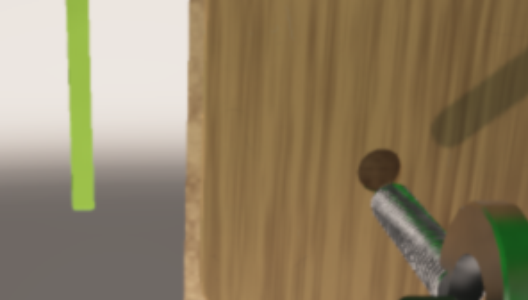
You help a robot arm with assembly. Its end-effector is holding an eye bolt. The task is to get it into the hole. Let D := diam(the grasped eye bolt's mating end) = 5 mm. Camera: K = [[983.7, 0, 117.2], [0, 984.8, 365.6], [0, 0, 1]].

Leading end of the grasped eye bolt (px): [390, 202]
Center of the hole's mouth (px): [380, 170]
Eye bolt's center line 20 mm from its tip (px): [433, 255]
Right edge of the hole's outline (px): [402, 171]
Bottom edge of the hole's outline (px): [377, 192]
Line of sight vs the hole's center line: 16.8°
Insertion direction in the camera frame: [0.08, -0.42, 0.91]
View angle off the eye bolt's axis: 20.6°
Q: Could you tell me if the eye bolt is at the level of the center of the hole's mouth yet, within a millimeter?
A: No
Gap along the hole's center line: 9 mm
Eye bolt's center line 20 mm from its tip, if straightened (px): [425, 253]
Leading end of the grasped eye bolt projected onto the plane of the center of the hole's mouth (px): [378, 183]
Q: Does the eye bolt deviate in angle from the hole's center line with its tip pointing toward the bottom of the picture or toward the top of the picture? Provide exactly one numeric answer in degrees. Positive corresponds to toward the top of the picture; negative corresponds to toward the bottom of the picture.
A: +0.6
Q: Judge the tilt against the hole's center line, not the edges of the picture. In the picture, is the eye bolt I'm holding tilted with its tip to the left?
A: Yes
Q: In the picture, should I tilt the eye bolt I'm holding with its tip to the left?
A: No
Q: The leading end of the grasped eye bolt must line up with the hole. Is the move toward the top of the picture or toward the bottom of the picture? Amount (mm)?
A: 2 mm up
